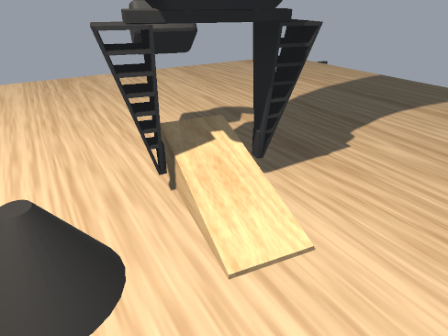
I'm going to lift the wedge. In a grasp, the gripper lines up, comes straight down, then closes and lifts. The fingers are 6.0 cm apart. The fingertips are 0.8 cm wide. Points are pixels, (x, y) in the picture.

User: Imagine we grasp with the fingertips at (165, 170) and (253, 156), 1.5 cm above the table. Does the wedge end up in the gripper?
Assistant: Yes.
